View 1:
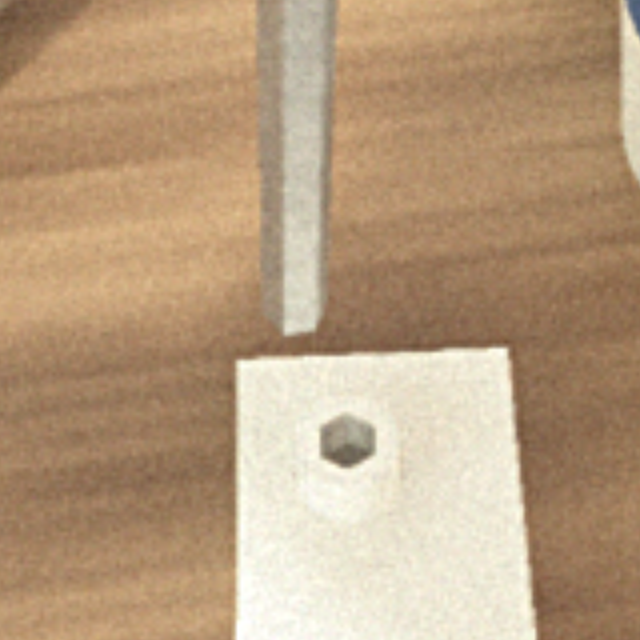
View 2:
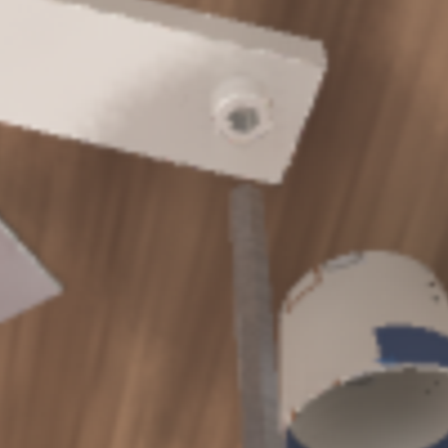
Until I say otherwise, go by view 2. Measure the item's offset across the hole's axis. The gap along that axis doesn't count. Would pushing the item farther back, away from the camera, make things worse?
No

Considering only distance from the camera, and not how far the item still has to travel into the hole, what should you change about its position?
Move it farther from the camera

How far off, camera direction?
3.9 mm too close to the camera.

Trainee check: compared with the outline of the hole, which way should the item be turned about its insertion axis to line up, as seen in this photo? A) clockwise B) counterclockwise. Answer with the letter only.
B

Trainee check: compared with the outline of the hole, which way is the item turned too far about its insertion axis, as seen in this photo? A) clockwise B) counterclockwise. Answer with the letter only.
A

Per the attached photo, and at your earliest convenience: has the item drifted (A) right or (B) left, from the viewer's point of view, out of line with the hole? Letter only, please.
B

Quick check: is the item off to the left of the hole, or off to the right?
It's off to the left.

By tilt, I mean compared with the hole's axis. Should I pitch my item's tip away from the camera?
Yes.

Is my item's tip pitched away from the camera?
No.

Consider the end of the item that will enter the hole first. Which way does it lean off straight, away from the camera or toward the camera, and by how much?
Toward the camera, 3°
